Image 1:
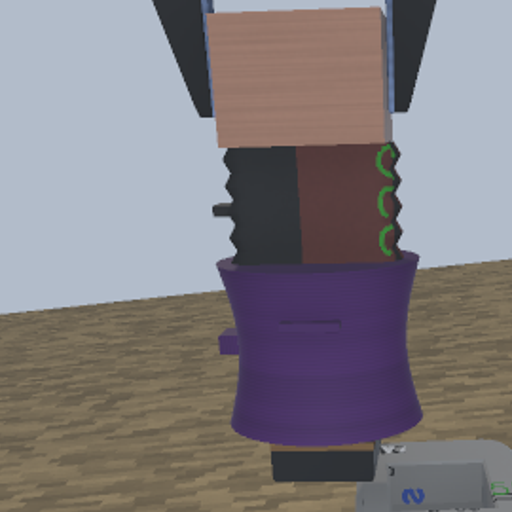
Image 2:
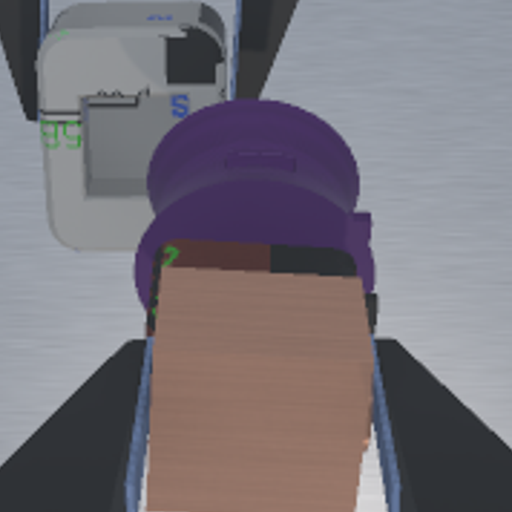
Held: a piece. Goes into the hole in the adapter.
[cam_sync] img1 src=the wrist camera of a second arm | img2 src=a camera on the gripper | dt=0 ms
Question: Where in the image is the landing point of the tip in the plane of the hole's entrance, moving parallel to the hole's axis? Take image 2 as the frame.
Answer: (252, 152)

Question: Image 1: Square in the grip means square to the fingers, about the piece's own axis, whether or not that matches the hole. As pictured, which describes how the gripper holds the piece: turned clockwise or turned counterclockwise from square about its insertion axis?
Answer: It's held turned clockwise from square.

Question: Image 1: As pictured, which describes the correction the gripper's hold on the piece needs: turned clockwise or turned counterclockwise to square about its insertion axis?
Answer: It needs to be turned counterclockwise.

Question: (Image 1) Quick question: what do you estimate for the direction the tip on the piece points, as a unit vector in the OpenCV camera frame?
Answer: [0.03, 0.95, 0.32]

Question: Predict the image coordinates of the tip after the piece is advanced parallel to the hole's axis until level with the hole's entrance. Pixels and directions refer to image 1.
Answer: (331, 485)

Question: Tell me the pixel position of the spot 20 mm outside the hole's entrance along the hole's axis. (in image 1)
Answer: (439, 361)

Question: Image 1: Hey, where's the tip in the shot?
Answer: (329, 464)

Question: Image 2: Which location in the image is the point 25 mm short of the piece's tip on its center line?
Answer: (253, 250)

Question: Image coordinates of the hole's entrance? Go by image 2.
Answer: (135, 147)

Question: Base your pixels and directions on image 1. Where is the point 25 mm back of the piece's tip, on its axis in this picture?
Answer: (320, 301)

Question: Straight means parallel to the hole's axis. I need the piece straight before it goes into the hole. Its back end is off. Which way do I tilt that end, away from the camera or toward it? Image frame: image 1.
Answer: Toward the camera.

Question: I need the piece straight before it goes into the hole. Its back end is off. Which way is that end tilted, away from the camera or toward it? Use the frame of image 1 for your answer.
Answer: Away from the camera.

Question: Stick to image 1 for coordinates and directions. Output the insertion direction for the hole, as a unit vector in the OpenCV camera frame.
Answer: [0.02, 0.92, 0.40]

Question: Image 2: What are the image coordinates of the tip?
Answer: (252, 161)

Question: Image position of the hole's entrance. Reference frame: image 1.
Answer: (439, 484)

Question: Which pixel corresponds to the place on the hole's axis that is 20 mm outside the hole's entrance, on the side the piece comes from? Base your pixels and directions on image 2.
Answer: (123, 201)

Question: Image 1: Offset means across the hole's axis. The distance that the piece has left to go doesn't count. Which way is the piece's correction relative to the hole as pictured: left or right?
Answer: Right

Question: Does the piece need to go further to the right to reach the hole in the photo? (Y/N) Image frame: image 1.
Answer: Y
